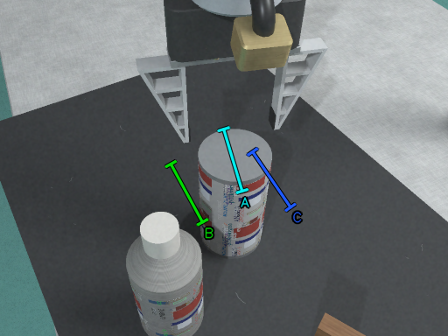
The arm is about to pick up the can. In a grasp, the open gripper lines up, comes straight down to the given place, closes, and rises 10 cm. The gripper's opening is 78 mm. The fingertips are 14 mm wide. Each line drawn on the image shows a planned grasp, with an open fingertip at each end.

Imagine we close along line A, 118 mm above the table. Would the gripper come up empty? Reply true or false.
false
